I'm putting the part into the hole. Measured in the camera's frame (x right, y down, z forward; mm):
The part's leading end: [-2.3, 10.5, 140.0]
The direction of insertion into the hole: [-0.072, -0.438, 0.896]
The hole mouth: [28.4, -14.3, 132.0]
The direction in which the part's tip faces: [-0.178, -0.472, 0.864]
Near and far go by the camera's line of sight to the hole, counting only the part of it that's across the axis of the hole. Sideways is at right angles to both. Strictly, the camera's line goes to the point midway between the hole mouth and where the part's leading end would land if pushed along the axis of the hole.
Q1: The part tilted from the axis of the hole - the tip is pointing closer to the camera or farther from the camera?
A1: closer

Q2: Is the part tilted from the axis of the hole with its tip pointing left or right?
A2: left

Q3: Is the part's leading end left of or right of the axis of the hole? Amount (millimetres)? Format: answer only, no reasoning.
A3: left, 38.1 mm

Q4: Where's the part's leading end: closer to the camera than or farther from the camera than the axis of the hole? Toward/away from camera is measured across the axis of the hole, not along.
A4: farther
